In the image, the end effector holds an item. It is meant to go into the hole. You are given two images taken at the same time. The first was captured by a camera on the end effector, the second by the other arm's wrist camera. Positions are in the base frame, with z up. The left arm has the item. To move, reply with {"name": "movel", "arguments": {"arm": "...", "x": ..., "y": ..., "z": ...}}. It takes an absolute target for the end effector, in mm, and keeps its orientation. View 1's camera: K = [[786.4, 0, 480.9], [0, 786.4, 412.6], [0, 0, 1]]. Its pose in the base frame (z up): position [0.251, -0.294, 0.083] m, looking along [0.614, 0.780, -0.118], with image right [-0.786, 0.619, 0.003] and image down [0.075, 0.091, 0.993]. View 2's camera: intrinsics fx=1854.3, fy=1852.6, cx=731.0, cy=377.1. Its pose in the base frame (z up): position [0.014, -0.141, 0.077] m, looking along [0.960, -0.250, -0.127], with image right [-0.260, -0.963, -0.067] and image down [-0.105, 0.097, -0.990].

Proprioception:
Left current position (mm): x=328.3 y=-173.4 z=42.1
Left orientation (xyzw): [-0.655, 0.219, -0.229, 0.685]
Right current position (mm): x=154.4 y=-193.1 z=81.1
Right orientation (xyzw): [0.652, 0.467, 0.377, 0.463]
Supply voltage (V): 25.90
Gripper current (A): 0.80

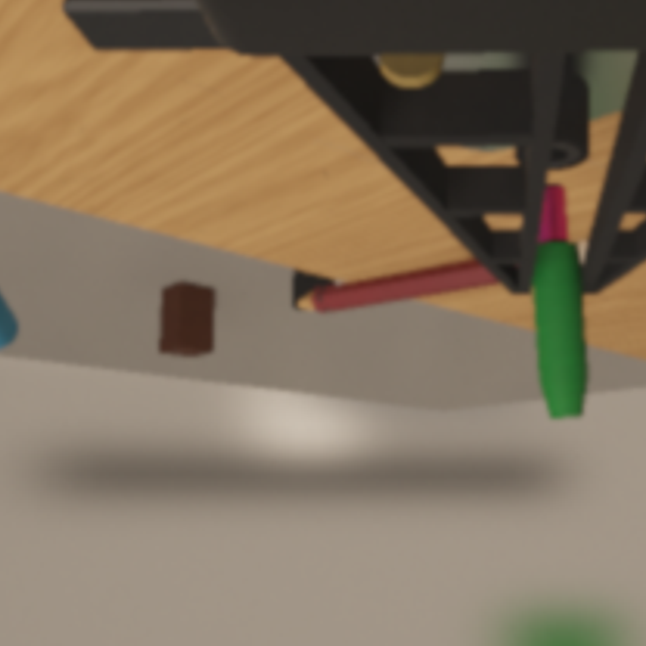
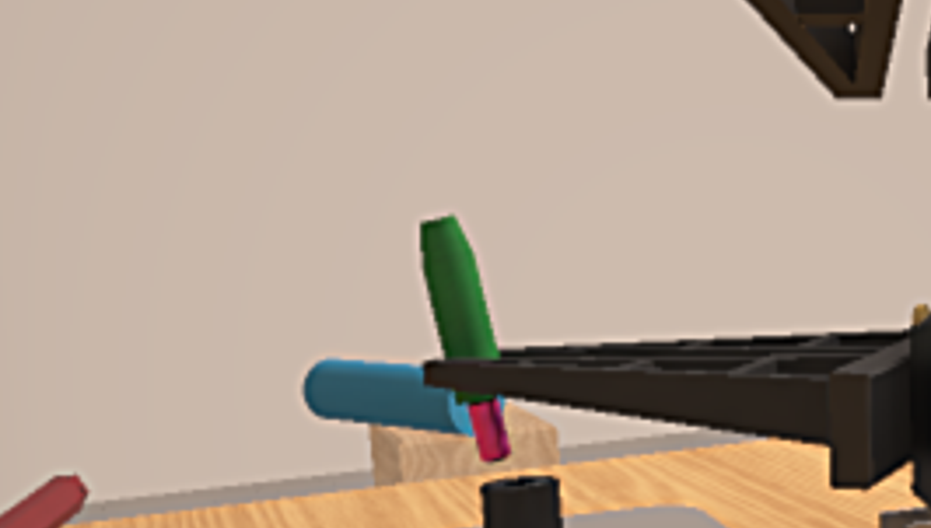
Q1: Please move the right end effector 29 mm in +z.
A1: {"name": "movel", "arguments": {"arm": "right", "x": 154.4, "y": -193.1, "z": 110.1}}
